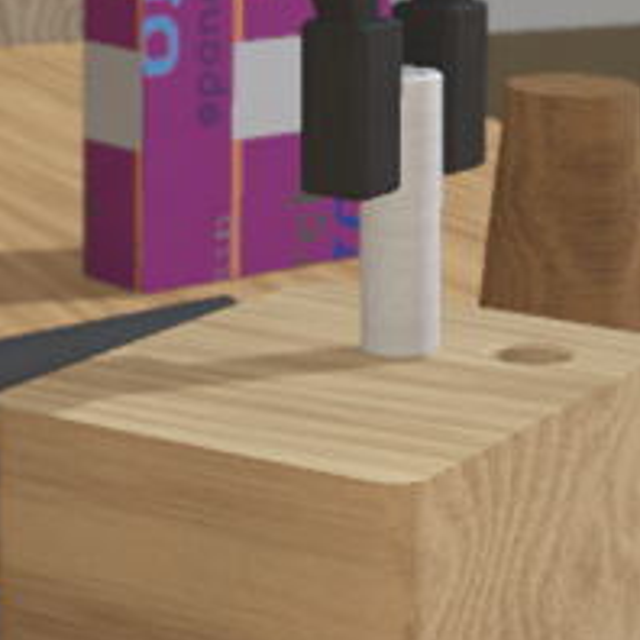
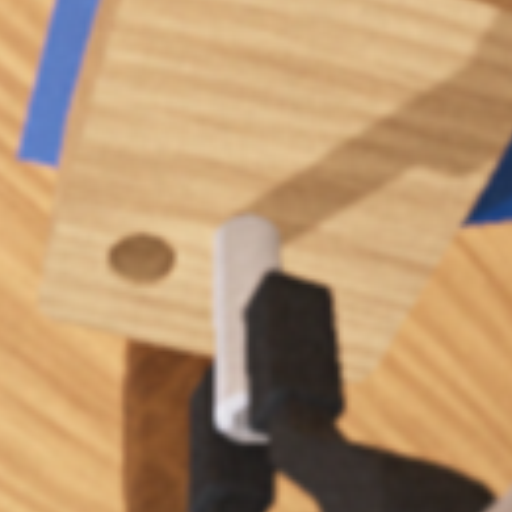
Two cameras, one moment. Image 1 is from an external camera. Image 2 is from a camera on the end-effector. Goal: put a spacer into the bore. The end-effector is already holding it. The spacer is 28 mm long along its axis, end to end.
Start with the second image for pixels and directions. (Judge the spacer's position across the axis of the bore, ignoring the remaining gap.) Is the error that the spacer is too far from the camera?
No
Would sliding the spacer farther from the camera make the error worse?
No
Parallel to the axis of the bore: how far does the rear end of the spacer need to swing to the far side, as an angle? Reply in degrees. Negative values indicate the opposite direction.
1
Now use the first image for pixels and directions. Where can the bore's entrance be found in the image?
(529, 352)
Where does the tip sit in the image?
(399, 346)
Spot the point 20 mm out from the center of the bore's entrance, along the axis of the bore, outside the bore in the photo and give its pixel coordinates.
(536, 159)
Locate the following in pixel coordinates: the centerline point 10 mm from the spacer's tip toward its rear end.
(400, 249)
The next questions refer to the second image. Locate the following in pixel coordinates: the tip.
(247, 241)
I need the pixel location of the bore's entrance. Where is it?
(143, 261)
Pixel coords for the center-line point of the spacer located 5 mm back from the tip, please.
(248, 268)
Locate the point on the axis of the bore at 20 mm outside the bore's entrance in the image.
(135, 382)
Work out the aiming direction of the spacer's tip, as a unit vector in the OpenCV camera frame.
[0.02, -0.72, 0.69]
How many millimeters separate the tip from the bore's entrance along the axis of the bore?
0.6 mm
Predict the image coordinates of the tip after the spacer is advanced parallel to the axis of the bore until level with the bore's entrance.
(247, 237)
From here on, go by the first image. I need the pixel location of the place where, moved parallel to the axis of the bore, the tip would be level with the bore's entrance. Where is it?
(399, 351)
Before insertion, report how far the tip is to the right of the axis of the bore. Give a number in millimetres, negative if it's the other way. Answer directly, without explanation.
-13.1
